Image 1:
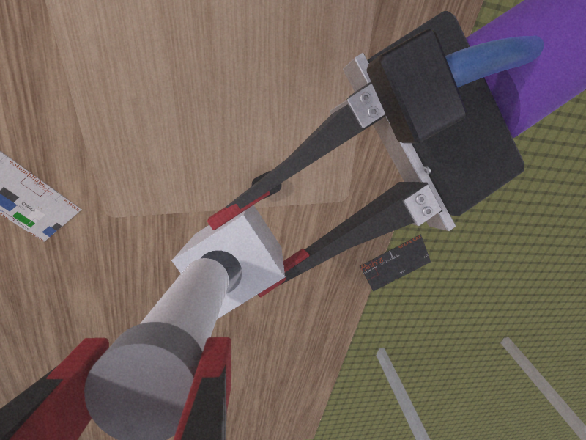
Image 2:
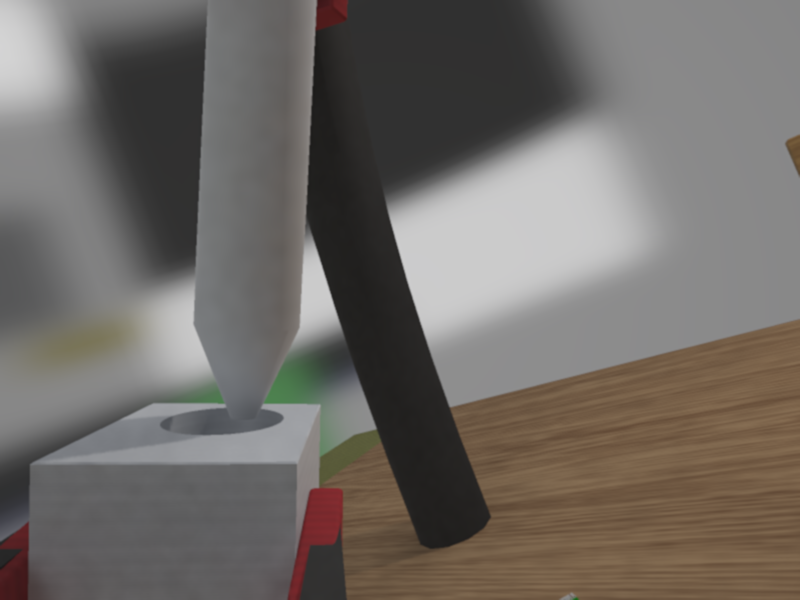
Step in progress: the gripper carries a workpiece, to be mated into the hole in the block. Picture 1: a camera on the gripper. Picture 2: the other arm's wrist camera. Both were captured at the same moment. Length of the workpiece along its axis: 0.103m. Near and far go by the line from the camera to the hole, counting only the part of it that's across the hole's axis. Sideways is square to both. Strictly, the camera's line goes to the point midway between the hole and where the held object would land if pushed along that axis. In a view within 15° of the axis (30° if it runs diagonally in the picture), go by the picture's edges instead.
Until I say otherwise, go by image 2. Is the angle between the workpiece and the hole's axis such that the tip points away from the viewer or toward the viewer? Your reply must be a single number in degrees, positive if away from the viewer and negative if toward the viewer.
1

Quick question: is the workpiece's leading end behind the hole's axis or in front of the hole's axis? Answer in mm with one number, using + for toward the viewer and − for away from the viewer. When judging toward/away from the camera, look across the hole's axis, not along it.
-0.6

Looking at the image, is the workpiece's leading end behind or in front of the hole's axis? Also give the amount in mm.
behind, 0.6 mm

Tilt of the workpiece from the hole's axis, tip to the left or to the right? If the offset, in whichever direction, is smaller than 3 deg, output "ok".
ok

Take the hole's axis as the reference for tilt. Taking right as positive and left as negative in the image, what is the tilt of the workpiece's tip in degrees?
-2°

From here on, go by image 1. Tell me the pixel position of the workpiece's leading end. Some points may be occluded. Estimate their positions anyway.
[212, 268]

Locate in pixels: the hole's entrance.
[218, 272]

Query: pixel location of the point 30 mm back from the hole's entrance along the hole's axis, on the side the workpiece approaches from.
[209, 295]

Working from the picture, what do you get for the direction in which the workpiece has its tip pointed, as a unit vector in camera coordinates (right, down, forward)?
[-0.05, -0.16, 0.99]

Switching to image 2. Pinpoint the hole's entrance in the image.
[224, 419]

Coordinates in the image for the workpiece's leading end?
[243, 416]

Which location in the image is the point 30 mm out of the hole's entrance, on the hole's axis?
[226, 273]

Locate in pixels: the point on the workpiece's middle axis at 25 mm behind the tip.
[249, 296]

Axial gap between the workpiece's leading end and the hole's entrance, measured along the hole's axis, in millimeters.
0.2 mm

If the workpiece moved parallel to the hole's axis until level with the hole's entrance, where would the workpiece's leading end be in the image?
[243, 418]

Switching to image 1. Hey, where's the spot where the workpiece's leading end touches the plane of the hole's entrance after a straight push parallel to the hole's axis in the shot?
[212, 268]
